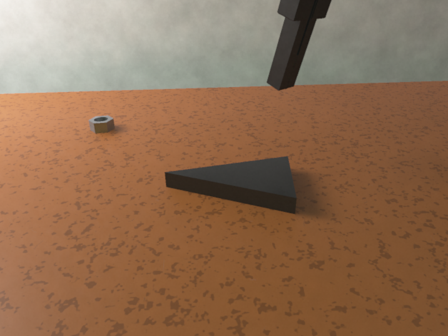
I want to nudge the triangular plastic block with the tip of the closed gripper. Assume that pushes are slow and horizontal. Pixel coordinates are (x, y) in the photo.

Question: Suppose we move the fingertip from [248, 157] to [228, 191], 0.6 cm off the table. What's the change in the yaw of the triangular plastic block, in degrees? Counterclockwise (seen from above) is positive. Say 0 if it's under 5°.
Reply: 27
